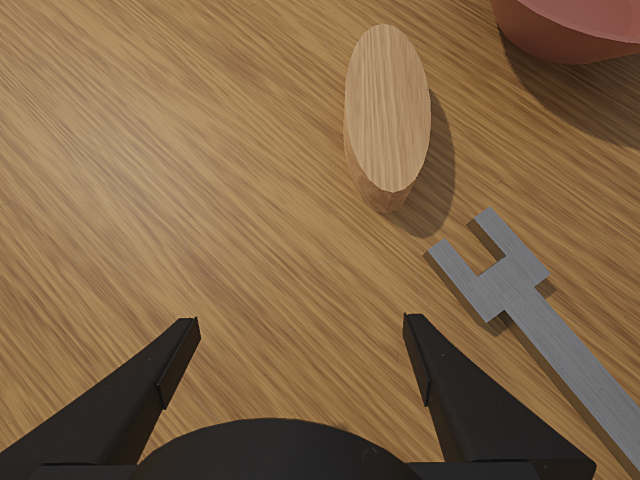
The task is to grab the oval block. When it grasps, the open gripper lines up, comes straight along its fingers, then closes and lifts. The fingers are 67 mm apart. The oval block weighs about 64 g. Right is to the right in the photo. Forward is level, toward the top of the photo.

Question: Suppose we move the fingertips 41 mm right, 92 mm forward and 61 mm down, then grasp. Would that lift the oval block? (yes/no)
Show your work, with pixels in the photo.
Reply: Open fingertips: (325, 167) and (445, 164)
Their height above the table: 10 mm
Way in: clear.
The fingers overlap it by 28 mm from their tips.
Width at the pads: 39 mm
Once gripped, the pads press on it about 10° from head-on.
Weight: about 64 g
Center of mass: (383, 117)
The pads can hold that.
Answer: yes

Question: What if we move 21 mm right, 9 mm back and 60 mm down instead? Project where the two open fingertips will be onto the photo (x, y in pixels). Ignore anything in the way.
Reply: (284, 354) and (424, 352)

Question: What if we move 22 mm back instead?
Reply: (192, 401) and (407, 398)
